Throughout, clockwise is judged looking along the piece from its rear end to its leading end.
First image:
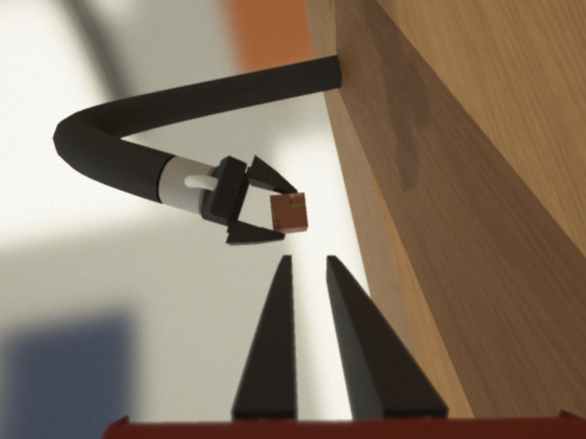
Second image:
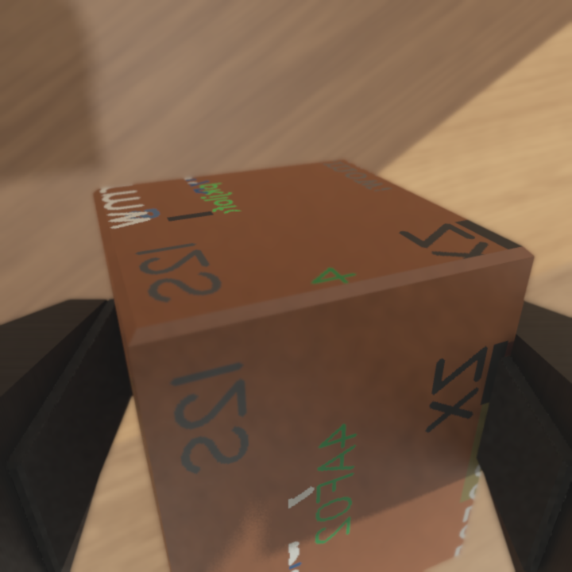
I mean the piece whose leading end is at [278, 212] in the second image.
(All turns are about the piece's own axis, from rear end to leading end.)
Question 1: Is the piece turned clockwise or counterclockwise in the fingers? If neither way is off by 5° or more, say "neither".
Clockwise
